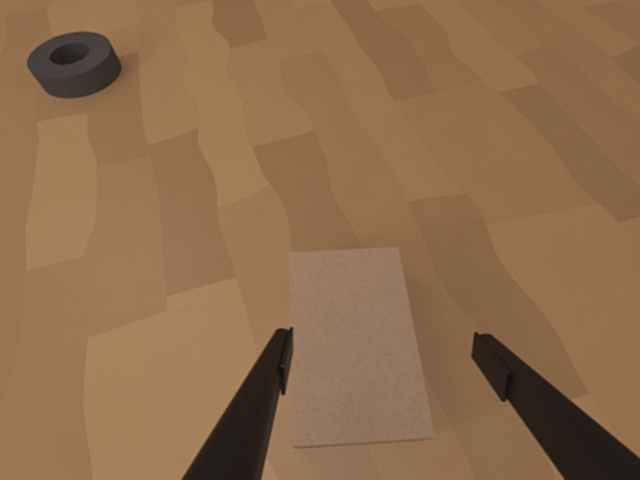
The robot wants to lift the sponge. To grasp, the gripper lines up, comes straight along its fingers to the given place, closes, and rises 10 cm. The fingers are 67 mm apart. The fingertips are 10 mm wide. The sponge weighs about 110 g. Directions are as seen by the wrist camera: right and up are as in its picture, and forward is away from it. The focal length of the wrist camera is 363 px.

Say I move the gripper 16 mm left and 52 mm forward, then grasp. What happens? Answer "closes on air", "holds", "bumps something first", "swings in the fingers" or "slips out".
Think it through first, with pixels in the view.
Open fingertips: (270, 312) and (399, 315)
Their height above the table: 14 mm
Way in: a finger hits the sponge at (409, 344).
Answer: bumps something first

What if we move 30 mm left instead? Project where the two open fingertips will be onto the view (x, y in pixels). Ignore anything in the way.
(214, 339) and (392, 344)

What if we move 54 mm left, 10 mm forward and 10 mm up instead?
(162, 307) and (326, 311)

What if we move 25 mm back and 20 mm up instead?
(287, 295) and (505, 300)

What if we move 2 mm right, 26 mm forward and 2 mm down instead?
(302, 328) and (452, 332)
